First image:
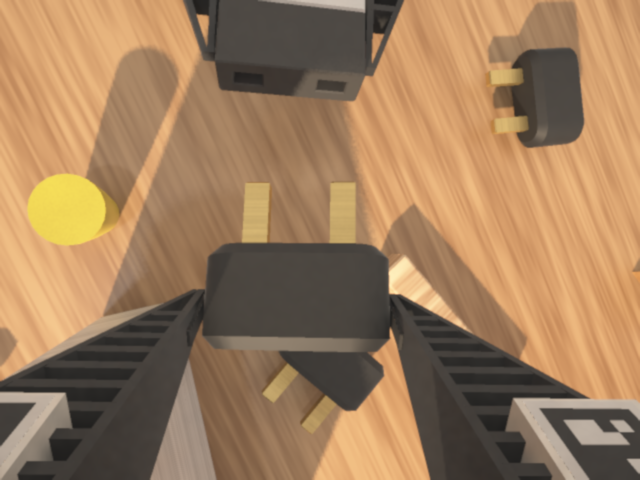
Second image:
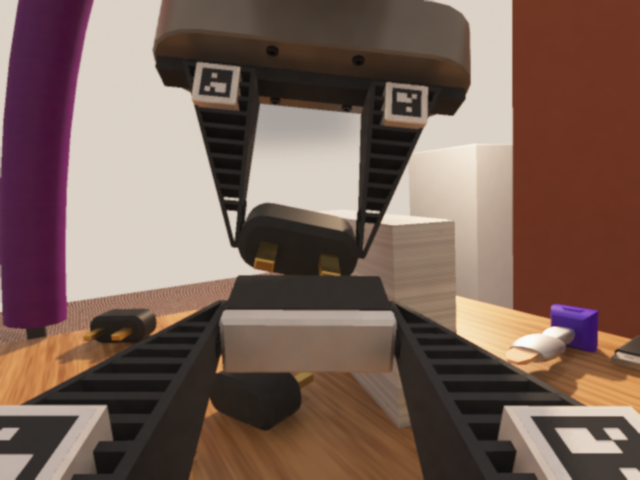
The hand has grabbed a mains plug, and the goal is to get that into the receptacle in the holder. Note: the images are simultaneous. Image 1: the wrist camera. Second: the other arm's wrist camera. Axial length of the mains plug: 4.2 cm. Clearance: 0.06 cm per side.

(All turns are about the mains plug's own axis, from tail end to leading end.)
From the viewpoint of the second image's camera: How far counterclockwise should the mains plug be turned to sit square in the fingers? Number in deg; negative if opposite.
+6.6

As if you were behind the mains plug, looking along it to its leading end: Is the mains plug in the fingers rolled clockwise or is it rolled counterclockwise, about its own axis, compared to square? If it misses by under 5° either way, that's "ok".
Counterclockwise

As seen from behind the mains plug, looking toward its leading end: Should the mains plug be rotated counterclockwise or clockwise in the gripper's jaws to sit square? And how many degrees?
Clockwise, 6.6°

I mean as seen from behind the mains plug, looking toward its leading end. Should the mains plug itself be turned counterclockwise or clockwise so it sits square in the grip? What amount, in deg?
Clockwise, 6.6°
